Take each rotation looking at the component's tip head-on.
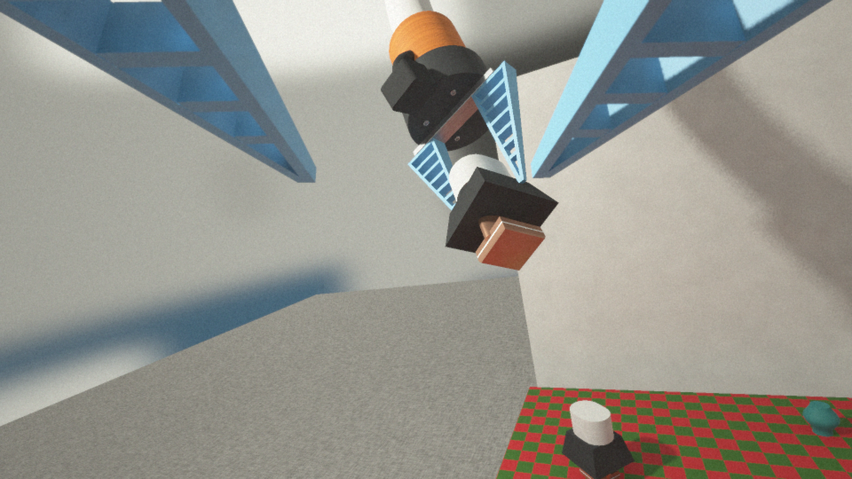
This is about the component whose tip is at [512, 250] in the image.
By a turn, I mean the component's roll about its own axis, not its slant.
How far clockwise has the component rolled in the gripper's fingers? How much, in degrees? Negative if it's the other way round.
-15

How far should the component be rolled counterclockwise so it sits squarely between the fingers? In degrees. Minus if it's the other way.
-15

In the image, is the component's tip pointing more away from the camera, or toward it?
toward
